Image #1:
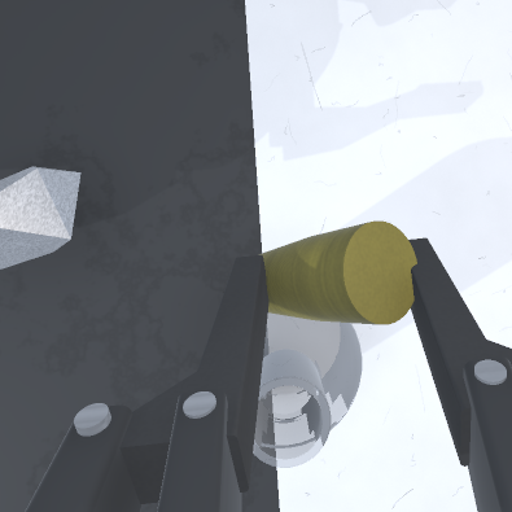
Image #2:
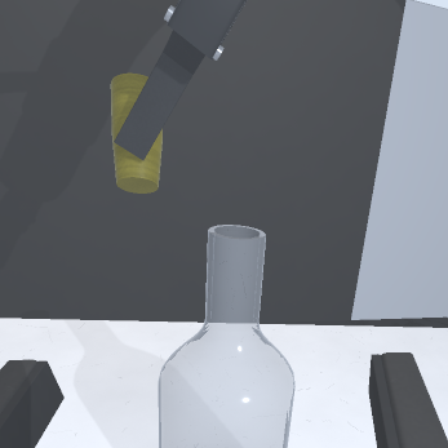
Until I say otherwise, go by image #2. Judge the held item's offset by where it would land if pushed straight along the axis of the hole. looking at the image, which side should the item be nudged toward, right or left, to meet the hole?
right
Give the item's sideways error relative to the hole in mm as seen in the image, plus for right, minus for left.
-40.2 mm
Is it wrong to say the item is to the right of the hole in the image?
Yes
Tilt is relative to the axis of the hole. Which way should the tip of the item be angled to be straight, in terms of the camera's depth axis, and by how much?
Away from the camera, 33°
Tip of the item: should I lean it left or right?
Left.
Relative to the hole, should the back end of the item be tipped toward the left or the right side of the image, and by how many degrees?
Toward the right side, 2 degrees
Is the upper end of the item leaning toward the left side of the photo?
Yes
